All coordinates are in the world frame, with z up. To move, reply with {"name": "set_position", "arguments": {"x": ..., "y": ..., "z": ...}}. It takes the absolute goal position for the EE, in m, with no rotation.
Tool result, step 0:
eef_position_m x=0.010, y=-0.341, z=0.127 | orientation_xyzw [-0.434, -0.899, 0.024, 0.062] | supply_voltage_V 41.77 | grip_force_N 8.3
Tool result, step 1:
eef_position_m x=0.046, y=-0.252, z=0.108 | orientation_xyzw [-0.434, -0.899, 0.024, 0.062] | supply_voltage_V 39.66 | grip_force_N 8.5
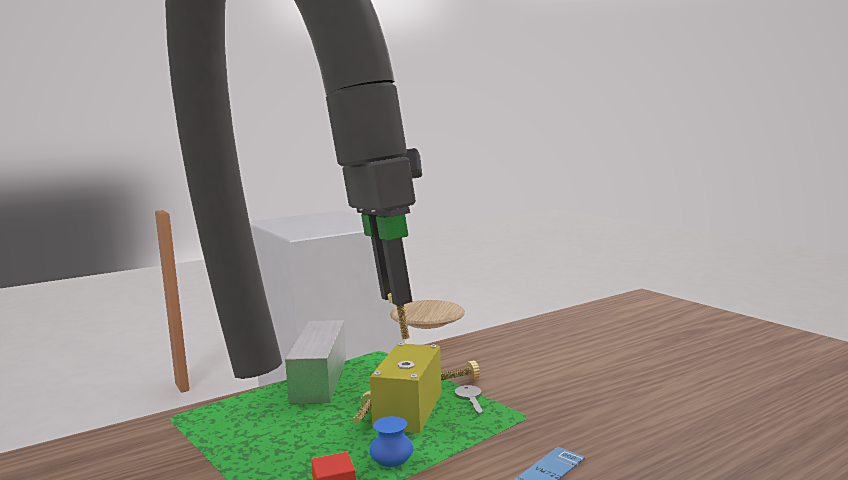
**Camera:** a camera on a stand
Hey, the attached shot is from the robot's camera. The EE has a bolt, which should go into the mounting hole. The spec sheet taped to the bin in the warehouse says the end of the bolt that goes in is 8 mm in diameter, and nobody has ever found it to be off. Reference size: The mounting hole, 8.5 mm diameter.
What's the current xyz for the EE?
x=0.046, y=-0.252, z=0.108
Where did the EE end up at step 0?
x=0.010, y=-0.341, z=0.127
